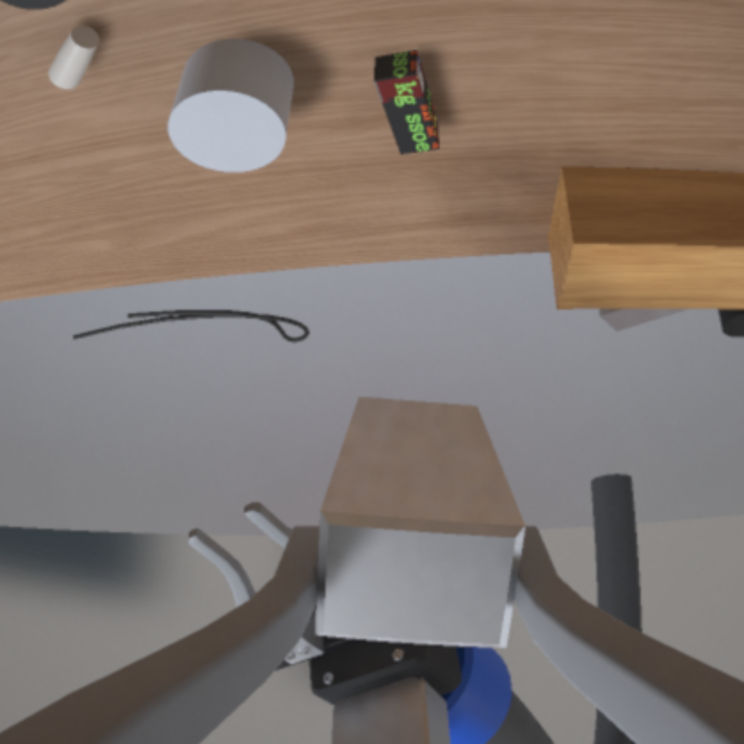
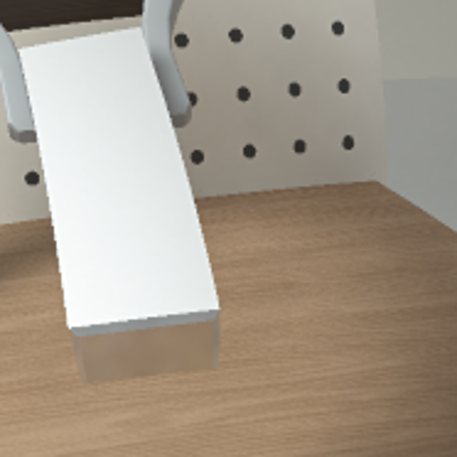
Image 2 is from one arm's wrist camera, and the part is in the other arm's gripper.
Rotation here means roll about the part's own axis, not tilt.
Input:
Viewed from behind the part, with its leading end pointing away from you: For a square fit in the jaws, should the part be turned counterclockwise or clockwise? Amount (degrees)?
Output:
5 deg counterclockwise
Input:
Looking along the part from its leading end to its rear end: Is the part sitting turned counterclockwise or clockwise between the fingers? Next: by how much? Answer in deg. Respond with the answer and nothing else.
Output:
5 deg counterclockwise
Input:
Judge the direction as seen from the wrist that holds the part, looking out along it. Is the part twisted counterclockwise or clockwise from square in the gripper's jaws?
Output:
Clockwise
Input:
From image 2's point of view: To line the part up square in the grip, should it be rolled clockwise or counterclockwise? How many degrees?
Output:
5 deg clockwise
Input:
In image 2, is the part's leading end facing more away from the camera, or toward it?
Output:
Toward
